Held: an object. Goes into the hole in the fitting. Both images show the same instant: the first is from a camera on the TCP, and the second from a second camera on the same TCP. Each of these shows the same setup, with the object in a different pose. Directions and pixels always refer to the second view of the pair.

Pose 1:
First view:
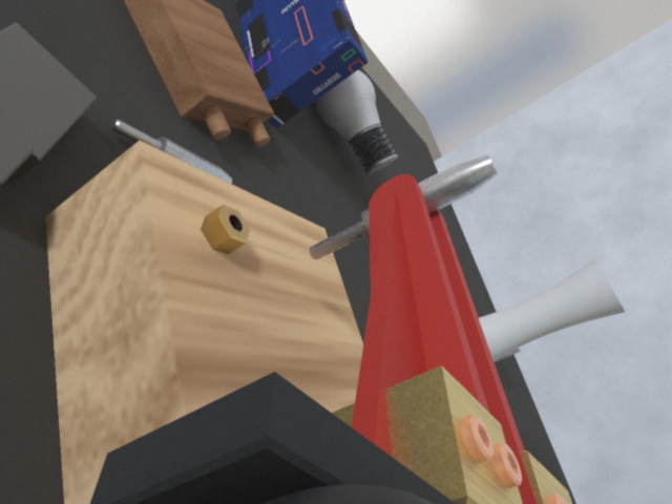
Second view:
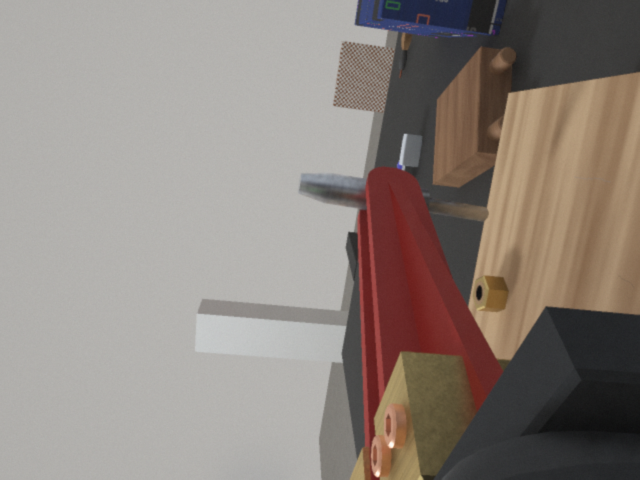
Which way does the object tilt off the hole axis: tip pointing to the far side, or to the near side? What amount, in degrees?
Far side, 3 degrees

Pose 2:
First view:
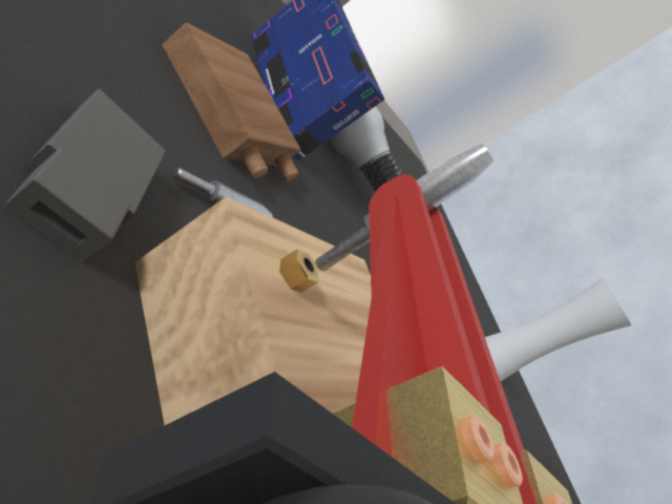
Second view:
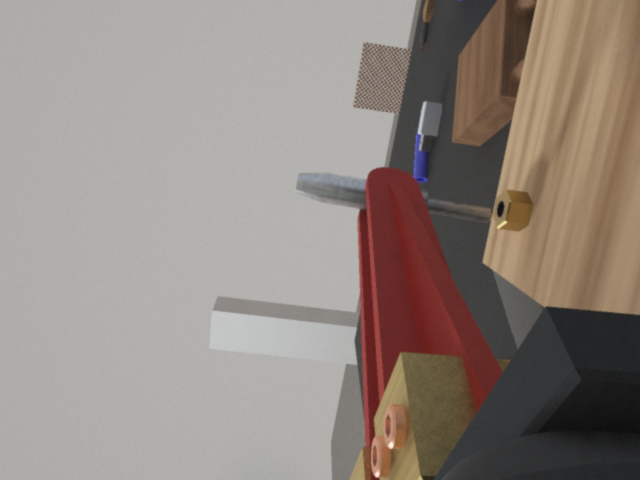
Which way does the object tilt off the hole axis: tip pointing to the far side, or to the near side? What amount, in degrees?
Near side, 4 degrees
